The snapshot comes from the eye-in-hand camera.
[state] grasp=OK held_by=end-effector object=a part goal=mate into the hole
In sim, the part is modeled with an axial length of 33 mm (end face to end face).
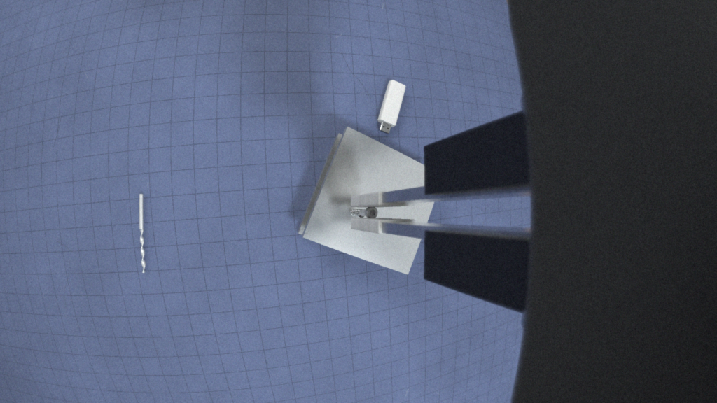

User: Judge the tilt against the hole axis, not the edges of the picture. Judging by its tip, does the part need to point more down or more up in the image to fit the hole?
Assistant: up
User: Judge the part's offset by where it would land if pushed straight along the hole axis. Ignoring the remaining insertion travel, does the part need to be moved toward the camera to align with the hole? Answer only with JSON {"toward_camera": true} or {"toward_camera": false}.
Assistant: {"toward_camera": false}
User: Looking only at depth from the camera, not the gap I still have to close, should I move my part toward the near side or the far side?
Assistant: Toward the far side.
